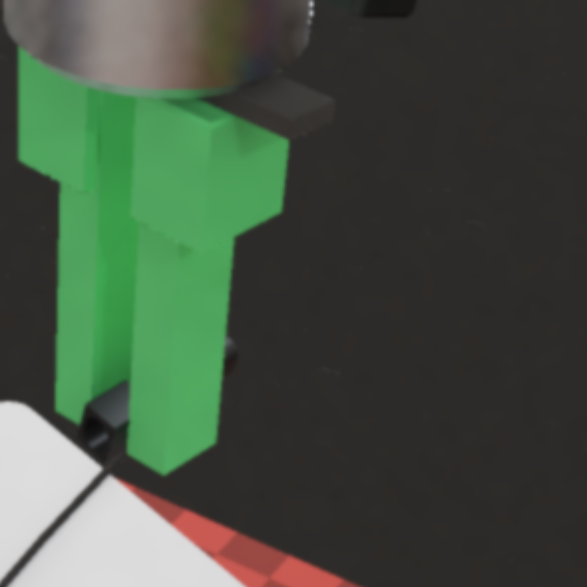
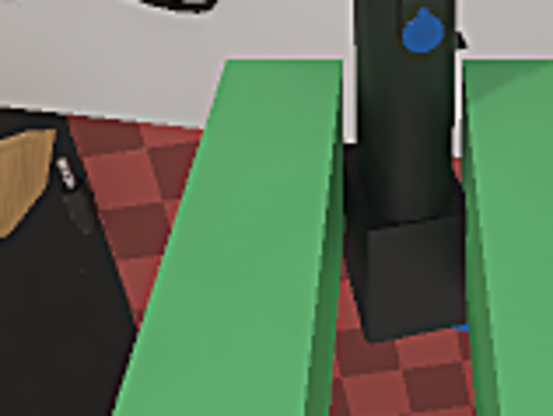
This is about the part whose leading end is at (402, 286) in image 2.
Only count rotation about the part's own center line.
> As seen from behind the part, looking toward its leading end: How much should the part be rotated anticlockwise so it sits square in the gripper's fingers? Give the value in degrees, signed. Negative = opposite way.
-14

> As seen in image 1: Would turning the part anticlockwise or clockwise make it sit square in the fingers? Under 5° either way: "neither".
Anticlockwise
